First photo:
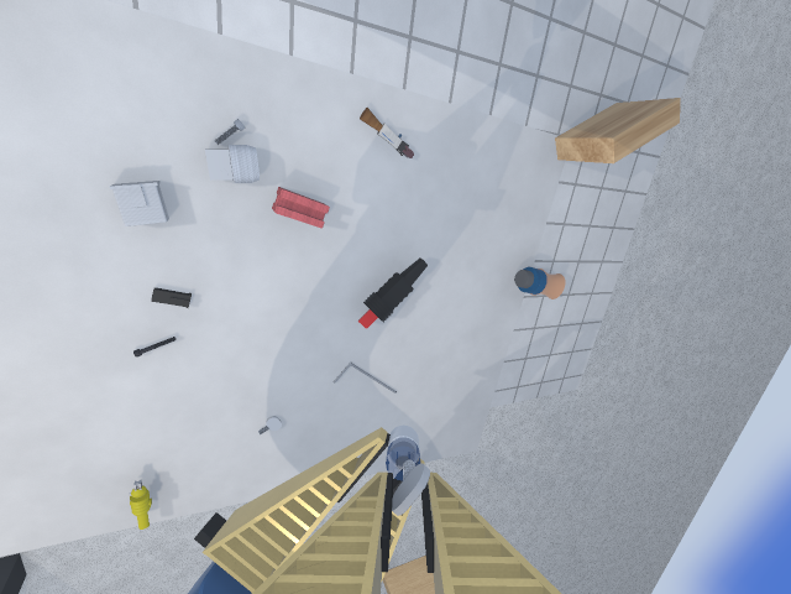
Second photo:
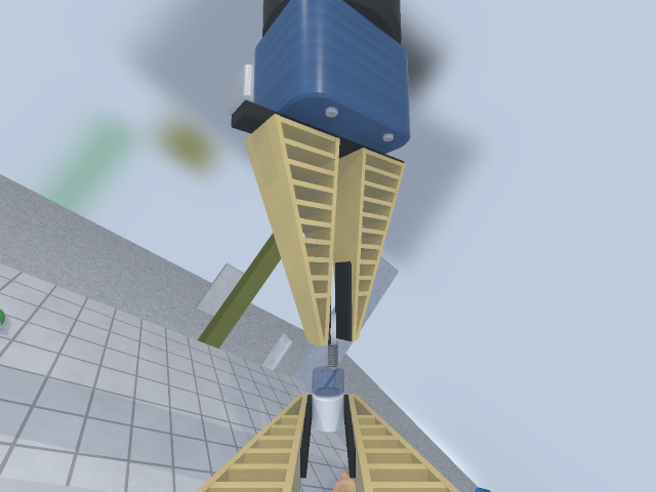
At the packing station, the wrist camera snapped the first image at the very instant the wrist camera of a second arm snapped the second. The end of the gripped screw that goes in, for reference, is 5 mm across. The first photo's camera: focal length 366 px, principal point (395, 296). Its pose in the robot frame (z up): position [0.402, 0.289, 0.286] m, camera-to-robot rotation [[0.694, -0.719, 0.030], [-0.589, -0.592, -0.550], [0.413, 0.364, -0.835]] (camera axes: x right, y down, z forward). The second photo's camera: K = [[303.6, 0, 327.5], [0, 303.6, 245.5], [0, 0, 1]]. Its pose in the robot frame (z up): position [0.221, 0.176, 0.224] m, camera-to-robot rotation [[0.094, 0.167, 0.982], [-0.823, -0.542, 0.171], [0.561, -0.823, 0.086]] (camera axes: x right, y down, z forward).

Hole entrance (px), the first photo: (403, 463)
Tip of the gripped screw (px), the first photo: (409, 465)
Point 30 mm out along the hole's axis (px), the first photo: (402, 508)
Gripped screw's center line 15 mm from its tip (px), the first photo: (410, 485)
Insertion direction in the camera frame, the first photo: [0.03, -0.02, 1.00]
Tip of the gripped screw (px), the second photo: (332, 367)
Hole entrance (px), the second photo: (328, 370)
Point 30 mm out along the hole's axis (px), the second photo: (328, 301)
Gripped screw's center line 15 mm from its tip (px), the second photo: (332, 332)
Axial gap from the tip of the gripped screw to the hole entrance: 1 mm
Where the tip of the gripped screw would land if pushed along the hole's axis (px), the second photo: (332, 369)
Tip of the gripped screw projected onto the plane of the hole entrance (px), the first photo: (409, 464)
